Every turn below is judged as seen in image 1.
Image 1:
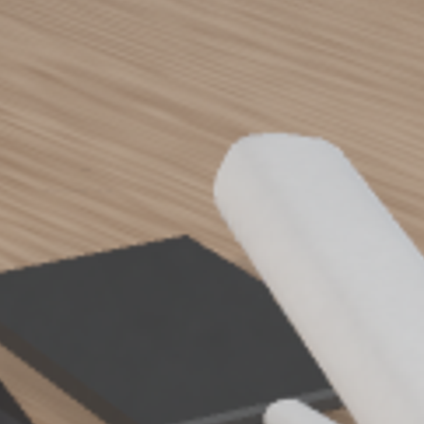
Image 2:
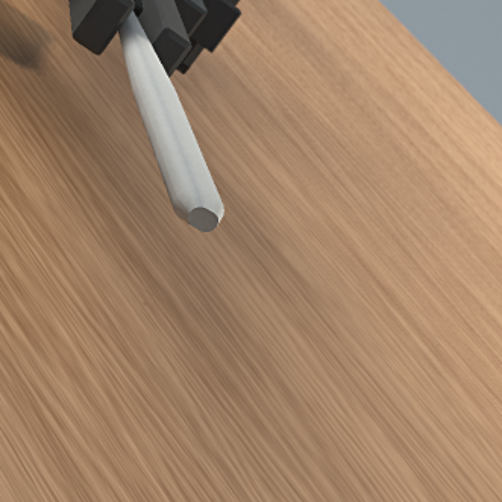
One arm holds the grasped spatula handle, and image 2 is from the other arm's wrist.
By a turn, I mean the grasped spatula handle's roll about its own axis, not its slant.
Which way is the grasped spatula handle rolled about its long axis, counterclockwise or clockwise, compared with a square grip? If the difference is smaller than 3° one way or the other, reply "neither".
neither
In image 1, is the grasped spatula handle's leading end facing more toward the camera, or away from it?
away
